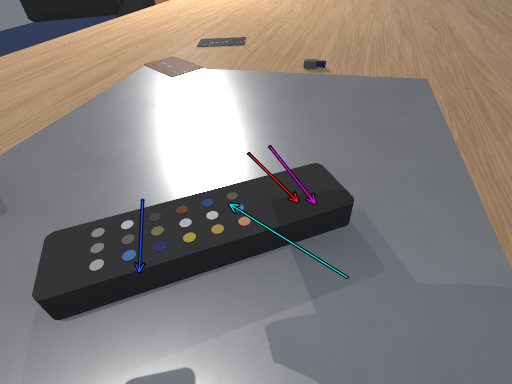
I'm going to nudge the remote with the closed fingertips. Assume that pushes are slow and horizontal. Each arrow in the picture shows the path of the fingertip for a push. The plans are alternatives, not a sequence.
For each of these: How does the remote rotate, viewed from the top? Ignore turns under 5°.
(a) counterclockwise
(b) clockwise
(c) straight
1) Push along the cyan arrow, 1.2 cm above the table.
a
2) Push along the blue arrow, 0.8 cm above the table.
a
